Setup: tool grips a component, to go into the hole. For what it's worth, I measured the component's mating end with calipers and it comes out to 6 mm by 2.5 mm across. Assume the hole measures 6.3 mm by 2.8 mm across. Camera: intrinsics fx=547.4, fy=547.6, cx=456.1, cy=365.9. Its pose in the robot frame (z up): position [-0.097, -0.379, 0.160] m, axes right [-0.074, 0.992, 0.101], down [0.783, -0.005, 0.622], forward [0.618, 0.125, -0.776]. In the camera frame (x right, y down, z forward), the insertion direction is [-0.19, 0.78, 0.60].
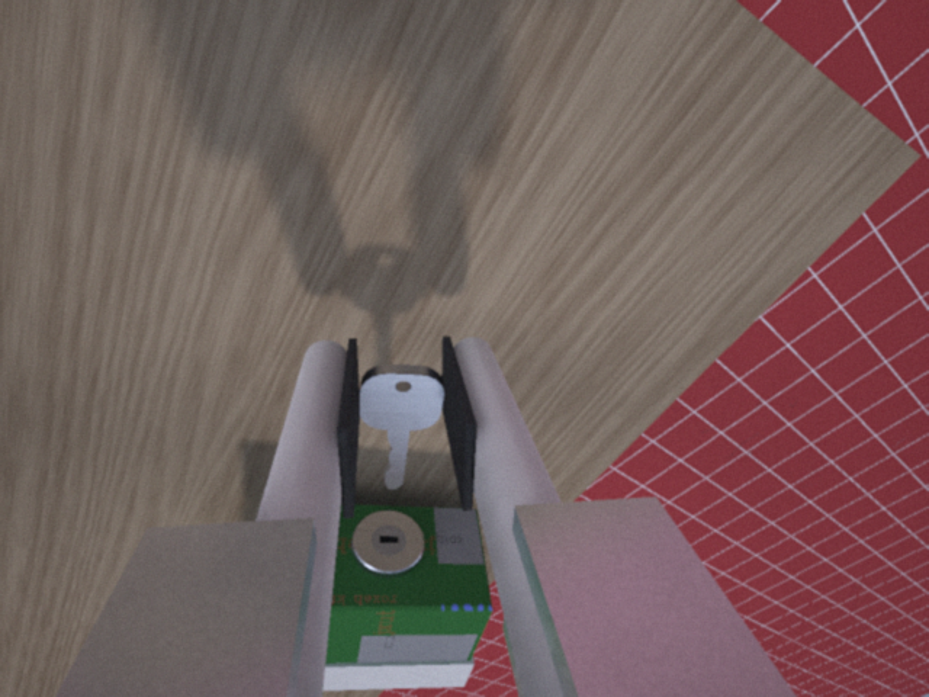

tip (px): (392, 486)
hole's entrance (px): (389, 539)
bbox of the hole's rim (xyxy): [379, 535, 398, 543]
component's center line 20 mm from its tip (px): (396, 445)
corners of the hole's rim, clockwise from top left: (379, 535), (398, 536), (398, 543), (379, 543)
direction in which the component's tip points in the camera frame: [-0.14, 0.72, 0.68]
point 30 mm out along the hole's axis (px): (400, 482)
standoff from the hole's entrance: 31.8 mm
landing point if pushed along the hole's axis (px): (380, 547)

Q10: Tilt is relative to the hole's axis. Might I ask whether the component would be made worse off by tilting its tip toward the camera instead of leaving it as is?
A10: No

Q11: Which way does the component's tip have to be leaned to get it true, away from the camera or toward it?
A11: Toward

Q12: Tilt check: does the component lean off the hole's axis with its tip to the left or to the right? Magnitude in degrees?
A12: 2° right

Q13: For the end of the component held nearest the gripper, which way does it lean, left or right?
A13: left

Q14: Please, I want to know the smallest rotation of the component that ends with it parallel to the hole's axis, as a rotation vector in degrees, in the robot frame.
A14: [-1, -5, -3]

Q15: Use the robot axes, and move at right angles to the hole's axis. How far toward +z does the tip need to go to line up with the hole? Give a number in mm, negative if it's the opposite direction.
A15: -2.9

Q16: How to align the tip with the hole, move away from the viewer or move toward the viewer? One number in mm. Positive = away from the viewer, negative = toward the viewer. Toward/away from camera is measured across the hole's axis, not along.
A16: 3.4

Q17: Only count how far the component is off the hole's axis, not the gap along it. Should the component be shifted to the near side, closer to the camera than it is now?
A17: No

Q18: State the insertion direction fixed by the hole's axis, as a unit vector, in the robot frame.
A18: [0.99, -0.12, 0.00]

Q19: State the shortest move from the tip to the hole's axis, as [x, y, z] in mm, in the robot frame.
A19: [0.3, 2.8, -2.9]

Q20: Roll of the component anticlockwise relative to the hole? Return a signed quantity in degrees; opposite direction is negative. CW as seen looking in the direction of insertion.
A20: 0
